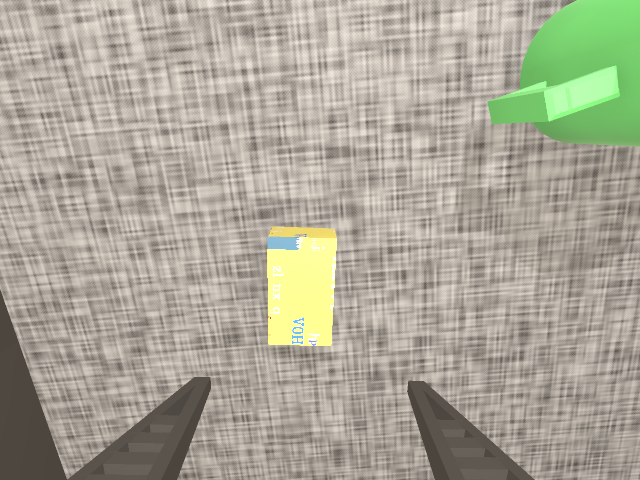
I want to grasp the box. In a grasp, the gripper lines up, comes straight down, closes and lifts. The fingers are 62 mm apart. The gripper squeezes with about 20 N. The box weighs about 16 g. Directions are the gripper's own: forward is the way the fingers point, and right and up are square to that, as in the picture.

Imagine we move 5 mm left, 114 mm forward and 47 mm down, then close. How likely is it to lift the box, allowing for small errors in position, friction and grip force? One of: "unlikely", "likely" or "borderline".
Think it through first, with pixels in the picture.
Open fingertips: (254, 329) and (350, 331)
Their height above the table: 12 mm
Way in: clear.
The fingers overlap it by 11 mm from their tips.
Width at the pads: 38 mm
Once gripped, the pads press on it head-on.
Weight: about 16 g
Center of mass: (301, 285), 31 mm horizontally from the middle of where it's gripped
The pads can hold that.
Answer: likely

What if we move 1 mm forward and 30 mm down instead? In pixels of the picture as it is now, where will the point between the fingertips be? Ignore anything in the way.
(307, 457)

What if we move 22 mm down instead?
(308, 440)

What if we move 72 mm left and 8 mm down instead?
(81, 400)

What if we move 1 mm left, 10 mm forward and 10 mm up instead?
(307, 339)

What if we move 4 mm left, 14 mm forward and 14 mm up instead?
(298, 321)

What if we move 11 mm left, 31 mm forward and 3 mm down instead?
(284, 339)

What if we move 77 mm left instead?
(61, 379)
